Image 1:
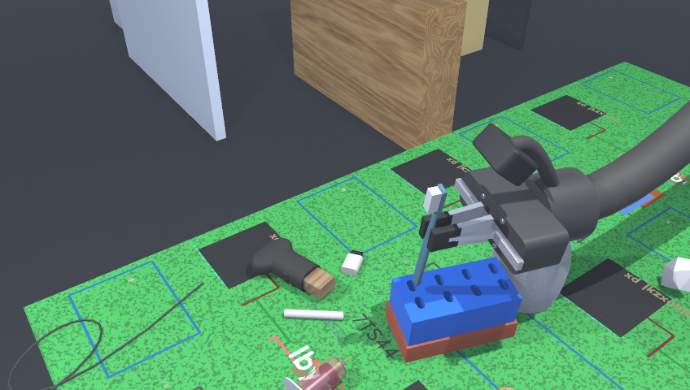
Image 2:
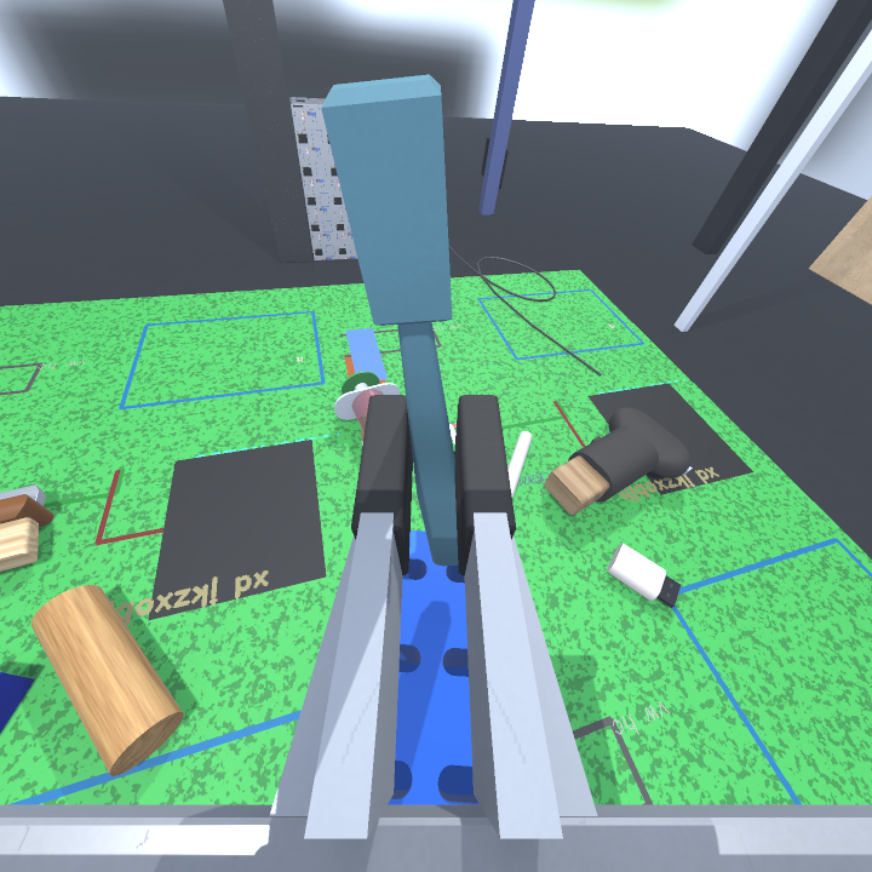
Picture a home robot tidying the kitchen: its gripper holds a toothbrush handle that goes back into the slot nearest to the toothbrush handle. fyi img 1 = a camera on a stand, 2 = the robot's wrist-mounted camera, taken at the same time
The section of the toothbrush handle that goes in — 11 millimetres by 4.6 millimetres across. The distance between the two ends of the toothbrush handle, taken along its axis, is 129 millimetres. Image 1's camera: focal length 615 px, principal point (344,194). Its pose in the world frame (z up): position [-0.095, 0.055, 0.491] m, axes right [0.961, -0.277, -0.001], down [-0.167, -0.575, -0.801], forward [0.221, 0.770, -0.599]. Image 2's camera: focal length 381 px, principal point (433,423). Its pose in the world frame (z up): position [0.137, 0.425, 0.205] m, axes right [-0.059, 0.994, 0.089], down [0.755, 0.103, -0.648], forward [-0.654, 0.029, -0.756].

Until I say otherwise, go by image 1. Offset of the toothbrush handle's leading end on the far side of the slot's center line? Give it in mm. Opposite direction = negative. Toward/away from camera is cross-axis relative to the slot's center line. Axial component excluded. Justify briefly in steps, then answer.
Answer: Image 1: leading end at (415,283), slot at (411,285)
Image 2: leading end at (448,561), slot at (464,572)
Let g be the gap along the axis, d the offset away from image 1's camera, and s the offset to the right in image 1
s ≈ 3.4 mm
In image 1 it looks 2.8 mm out along the axis: 0.65 g + 0.76 d = 2.8
In image 2 it looks -6.3 mm across the axis (right is positive): 0.95 d - 0.3 s = -6.3
Solving: g = 10.8 mm, d = -5.6 mm
Final answer: -5.6

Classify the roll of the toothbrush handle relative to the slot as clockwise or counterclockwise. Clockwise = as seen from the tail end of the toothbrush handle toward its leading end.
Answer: counterclockwise

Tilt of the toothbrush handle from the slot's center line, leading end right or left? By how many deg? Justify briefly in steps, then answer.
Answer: Leading end at (415,283)
50 mm back along its center line: (425,250)
If it were straight, that would be at (421,247)
The difference has a component of 4.2 px right
At about 1.12 px/mm, that's 4.2 / 1.12 = 3.8 mm
Its tail end leans asin(3.8 / 50) = 4° that way, so its leading end points left
Final answer: left, 4°

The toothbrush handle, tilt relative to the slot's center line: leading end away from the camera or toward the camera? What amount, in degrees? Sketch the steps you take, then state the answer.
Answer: Leading end at (415,283)
50 mm back along its center line: (425,250)
If it were straight, that would be at (421,247)
The difference has a component of 2.0 px toward the camera
At about 0.8 px/mm, that's 2.0 / 0.8 = 2.5 mm
Its tail end leans asin(2.5 / 50) = 3° that way, so its leading end points away from the camera
Final answer: away, 3°
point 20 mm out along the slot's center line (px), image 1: (413,272)
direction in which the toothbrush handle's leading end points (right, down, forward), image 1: [-0.09, 0.70, 0.71]
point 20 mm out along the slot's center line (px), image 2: (468,550)
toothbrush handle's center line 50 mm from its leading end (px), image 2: (439,494)
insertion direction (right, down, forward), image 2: [0.00, 0.65, 0.76]
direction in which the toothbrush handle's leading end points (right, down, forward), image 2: [0.08, 0.62, 0.78]
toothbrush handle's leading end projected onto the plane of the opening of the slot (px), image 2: (447,572)
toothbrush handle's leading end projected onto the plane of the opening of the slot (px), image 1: (414,290)

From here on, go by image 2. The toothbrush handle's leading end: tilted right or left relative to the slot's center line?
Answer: right

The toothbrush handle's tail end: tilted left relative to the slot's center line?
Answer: yes
